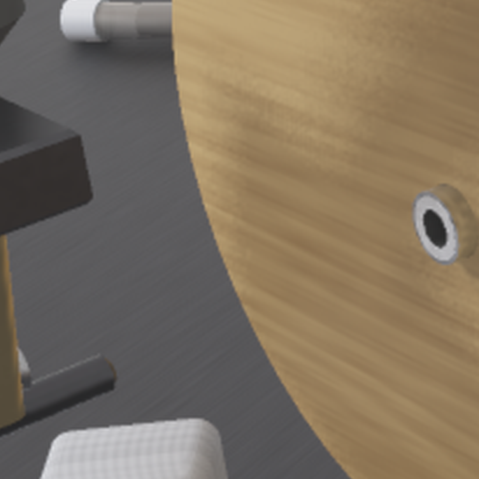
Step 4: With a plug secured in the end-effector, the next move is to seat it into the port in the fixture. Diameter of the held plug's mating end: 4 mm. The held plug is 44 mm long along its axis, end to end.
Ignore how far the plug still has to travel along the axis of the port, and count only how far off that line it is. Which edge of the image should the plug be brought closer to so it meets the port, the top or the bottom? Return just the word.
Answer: top
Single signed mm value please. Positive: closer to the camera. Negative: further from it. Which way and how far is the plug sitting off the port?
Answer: -1
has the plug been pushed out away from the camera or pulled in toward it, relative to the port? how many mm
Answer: pushed out away from the camera, 1 mm
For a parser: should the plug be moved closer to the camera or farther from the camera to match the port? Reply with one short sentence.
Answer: It should be moved closer to the camera.
